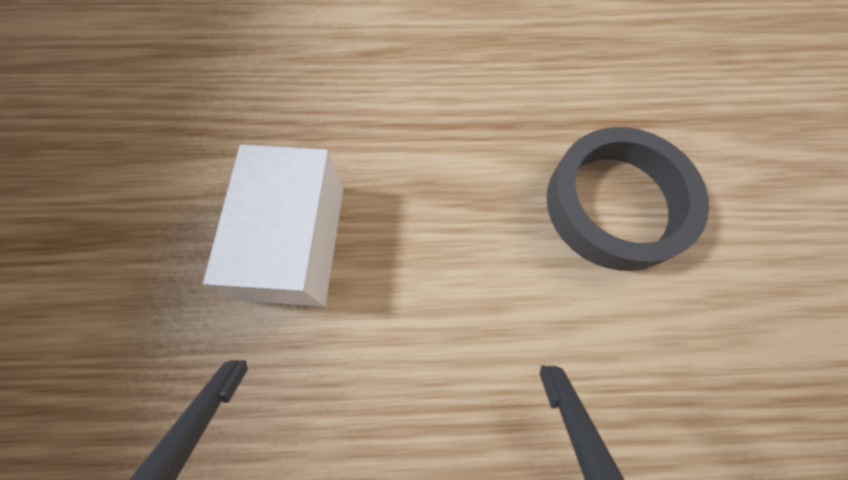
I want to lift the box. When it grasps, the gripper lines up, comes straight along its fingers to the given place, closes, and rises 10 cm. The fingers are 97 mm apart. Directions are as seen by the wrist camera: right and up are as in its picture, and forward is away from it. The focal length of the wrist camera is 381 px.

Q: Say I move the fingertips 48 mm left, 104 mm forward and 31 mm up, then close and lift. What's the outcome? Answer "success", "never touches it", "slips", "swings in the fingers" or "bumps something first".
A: bumps something first

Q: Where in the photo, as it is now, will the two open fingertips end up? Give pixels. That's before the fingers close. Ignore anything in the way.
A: [247, 257] and [407, 259]

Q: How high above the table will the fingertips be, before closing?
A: 33 mm

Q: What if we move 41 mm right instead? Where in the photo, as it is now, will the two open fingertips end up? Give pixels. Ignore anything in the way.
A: [371, 364] and [663, 369]

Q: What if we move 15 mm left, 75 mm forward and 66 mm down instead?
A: [284, 443] and [467, 446]

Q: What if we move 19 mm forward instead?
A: [271, 347] and [524, 351]

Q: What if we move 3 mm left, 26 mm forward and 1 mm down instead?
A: [271, 346] and [513, 350]

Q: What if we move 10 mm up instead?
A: [247, 333] and [539, 338]

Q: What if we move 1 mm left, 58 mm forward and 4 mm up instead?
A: [301, 317] and [501, 320]

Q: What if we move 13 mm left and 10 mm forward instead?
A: [225, 354] and [495, 359]

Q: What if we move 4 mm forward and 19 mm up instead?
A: [252, 303] and [536, 308]
